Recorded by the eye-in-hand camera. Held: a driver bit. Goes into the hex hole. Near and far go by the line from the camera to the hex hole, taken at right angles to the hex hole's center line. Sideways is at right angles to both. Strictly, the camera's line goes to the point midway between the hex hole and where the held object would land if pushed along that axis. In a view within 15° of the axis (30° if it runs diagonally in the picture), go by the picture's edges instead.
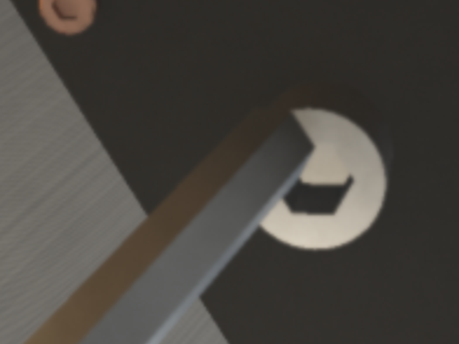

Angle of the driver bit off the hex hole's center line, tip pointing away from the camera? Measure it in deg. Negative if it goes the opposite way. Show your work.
Tip at (279, 139)
20 mm back along its center line: (167, 262)
If it were straight, that would be at (240, 221)
The difference has a component of 74.6 px away from the camera
At about 12.64 px/mm, that's 74.6 / 12.64 = 5.9 mm
Its tail end leans asin(5.9 / 20) = 17° that way, so its tip points towards the camera
So: -17

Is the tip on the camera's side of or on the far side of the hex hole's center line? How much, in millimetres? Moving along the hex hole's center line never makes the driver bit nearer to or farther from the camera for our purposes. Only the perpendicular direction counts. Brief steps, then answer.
Tip at (279, 139), hex hole at (311, 179)
Gap along the axis ≈ 2.1 mm
Pushed straight in, it lands at (282, 132)
Its miss has a component of 31.3 px towards the camera
Scale that way ≈ 10.86 px/mm
Offset = 31.3 / 10.86 = 2.9 mm
So: 2.9 mm to the camera's side

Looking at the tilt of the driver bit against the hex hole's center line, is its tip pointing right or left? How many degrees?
11° right

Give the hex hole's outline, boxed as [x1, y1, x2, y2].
[271, 143, 352, 215]

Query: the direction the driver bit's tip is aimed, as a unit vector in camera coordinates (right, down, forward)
[0.49, -0.36, 0.79]

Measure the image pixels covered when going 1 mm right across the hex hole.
11.6

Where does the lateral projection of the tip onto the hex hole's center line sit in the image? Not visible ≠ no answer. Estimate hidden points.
(308, 187)

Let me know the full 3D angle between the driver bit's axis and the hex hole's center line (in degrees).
21
